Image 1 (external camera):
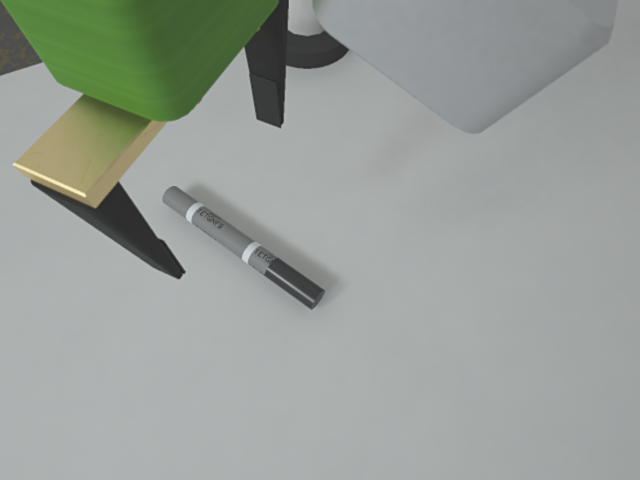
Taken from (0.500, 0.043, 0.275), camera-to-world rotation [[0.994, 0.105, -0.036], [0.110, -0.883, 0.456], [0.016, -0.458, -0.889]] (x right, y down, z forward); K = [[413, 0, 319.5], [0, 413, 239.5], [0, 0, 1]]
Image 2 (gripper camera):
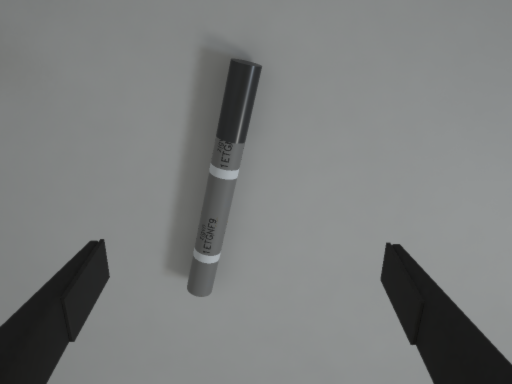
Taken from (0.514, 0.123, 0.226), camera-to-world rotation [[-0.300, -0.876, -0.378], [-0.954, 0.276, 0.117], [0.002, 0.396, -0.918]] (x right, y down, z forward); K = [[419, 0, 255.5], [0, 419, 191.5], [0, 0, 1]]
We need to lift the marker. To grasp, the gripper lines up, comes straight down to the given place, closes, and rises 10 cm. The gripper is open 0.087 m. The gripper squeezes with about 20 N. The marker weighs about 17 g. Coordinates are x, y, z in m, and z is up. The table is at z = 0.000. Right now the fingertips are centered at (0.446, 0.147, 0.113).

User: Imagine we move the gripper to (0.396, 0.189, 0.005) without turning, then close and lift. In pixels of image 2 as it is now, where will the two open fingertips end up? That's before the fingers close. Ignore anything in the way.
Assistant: (137, 246) and (280, 248)

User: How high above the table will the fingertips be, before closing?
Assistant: 0.005 m

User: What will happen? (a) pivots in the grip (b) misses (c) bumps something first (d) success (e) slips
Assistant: d

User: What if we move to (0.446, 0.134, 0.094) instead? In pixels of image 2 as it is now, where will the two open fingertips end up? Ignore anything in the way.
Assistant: (158, 219) and (404, 222)

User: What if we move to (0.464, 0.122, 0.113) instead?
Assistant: (161, 184) and (458, 188)
